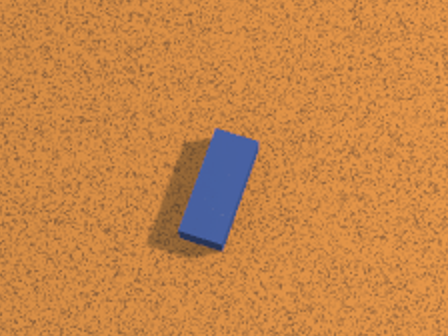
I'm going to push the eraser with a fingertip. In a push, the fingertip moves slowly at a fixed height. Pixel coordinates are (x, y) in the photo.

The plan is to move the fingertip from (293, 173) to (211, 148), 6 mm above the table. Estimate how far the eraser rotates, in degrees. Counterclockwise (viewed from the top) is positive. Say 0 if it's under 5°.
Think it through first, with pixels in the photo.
In the photo, it goes mostly left.
The center of mass is at (219, 189).
The push's line passes above the center of mass.
Pushing left, above the center of mass, turns it counterclockwise.
Answer: 47
